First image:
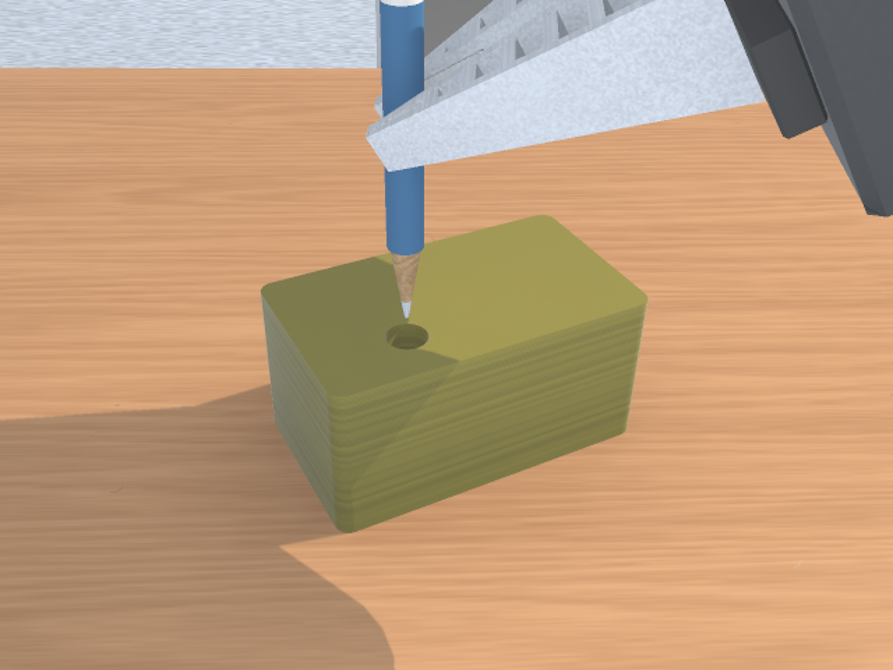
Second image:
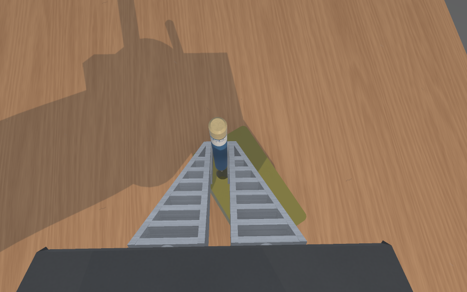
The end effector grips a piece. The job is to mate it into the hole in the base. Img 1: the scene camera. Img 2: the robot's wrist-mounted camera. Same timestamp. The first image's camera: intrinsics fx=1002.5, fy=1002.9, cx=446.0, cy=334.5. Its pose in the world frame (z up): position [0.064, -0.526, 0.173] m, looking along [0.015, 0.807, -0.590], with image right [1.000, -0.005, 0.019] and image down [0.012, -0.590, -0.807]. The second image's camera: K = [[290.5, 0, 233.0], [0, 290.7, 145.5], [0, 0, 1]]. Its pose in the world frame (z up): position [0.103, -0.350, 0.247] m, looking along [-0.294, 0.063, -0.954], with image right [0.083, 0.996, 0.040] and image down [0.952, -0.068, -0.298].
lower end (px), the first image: [406, 316]
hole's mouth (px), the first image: [407, 336]
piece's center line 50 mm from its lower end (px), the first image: [403, 103]
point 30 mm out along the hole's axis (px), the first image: [406, 218]
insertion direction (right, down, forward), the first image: [-0.02, 0.81, 0.59]
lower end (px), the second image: [221, 171]
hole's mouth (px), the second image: [222, 172]
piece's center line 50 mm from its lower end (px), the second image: [219, 150]
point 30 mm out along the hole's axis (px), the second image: [223, 162]
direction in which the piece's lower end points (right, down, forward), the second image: [-0.02, 0.30, 0.95]
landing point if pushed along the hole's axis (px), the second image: [221, 172]
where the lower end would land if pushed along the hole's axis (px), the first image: [406, 338]
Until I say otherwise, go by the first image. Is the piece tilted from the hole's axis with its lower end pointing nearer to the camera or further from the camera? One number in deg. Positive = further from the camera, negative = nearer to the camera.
1
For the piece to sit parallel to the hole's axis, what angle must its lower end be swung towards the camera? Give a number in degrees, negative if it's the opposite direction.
1
